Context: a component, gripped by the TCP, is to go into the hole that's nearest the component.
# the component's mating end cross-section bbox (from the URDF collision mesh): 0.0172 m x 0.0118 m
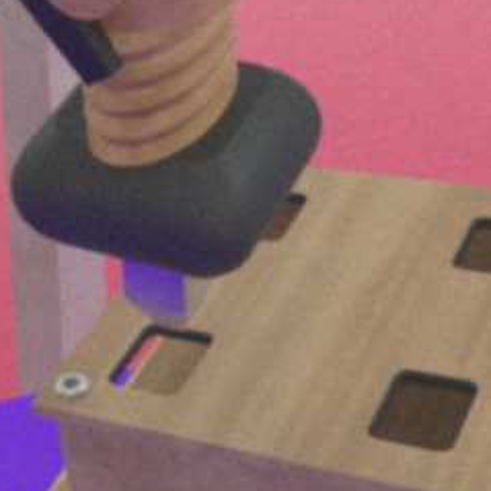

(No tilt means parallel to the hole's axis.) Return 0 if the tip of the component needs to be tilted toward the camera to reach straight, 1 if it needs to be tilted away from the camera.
0
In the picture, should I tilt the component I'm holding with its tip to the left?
No
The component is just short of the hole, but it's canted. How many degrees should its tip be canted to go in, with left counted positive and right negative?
-2°
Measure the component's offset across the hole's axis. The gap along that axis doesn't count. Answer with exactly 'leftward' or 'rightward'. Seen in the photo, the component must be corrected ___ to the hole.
leftward
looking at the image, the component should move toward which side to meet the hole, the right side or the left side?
the left side
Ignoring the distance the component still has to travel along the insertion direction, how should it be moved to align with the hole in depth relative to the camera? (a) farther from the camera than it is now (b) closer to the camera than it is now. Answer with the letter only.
a
